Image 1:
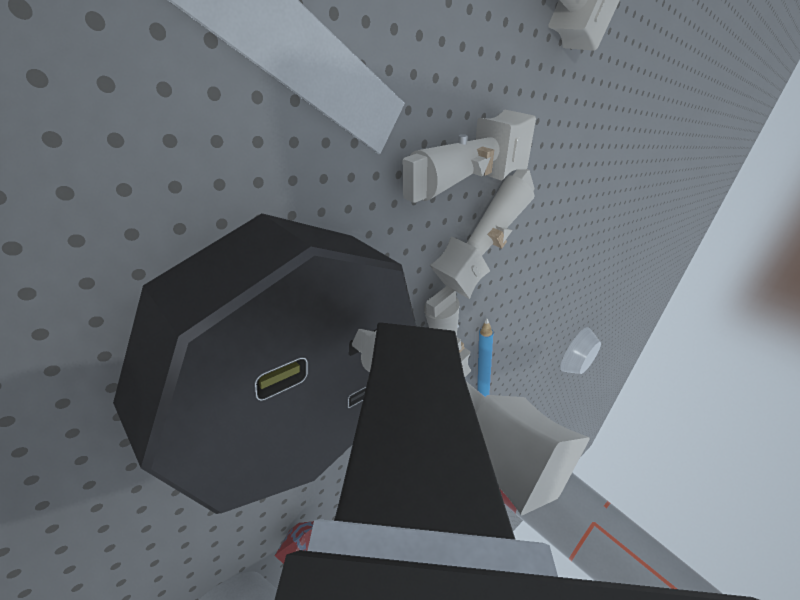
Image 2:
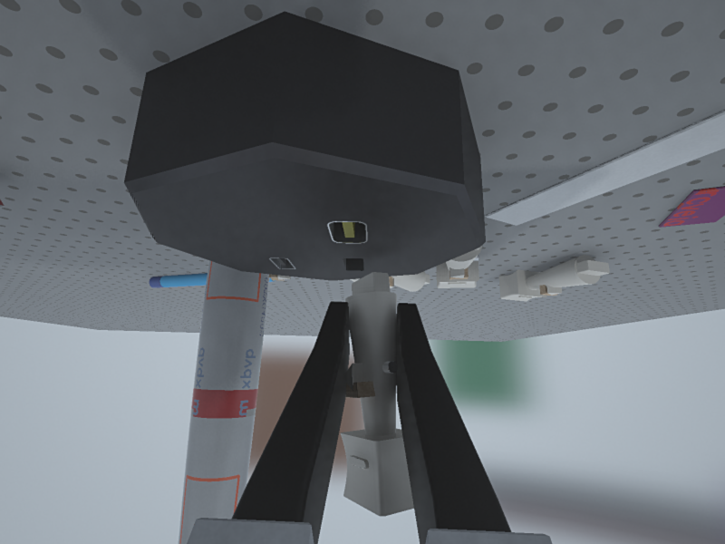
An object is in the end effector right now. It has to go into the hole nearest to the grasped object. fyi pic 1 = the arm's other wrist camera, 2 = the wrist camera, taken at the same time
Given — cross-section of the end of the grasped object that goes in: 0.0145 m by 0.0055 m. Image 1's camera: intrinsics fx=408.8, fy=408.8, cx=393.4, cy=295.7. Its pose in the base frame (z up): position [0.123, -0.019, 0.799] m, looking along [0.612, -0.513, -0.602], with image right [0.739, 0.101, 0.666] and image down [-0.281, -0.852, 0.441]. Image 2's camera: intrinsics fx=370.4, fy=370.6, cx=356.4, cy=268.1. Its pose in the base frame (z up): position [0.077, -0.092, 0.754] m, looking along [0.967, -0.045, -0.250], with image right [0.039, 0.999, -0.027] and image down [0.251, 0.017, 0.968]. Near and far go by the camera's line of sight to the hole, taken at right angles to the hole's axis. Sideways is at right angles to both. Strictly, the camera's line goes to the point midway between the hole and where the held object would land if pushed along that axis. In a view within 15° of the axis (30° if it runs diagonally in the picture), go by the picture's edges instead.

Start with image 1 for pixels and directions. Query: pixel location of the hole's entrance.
(368,340)

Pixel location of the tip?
(371,339)

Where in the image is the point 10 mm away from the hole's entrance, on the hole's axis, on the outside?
(389,357)

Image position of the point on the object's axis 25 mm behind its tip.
(431,383)

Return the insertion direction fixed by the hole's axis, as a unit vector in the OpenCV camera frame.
[-0.67, -0.44, 0.60]

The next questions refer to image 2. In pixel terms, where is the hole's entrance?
(354,264)

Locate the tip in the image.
(369,278)

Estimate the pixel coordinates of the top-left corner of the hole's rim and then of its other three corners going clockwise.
(342,258), (363,258), (364,270), (346,270)

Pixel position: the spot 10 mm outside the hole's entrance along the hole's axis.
(353,295)

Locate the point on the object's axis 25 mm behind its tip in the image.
(375,361)

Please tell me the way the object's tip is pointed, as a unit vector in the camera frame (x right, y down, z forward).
[-0.06, -0.96, 0.28]

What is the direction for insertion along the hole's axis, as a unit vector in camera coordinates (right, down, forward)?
[0.03, -0.97, 0.25]

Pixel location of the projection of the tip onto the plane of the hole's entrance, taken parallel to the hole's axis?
(369,262)

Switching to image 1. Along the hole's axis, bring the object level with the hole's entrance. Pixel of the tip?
(360,331)

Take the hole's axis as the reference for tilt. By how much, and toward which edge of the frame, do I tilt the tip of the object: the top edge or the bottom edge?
2° toward the top edge

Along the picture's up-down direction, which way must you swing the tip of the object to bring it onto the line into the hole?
Upward

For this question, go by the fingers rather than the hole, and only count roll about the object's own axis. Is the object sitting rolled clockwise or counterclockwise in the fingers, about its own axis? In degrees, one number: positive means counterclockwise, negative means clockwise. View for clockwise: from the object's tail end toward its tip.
-30

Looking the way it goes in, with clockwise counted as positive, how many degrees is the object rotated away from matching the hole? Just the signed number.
+30

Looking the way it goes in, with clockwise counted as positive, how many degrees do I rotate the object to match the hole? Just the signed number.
-30

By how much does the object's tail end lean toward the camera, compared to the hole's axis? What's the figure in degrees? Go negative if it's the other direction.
5

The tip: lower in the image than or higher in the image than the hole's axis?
Higher

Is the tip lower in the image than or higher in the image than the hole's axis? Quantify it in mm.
0.6 mm higher

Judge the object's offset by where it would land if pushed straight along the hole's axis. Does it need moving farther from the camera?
Yes.

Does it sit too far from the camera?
No.

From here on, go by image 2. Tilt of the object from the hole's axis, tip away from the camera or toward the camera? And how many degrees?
2° away

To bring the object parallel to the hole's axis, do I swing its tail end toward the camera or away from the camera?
Away
